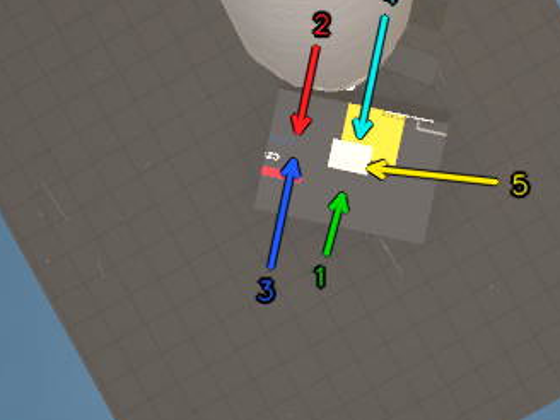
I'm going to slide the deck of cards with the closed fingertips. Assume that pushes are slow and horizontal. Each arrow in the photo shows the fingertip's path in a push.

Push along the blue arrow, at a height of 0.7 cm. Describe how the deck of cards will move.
It slides, and turns clockwise by about 30° (seen from above).
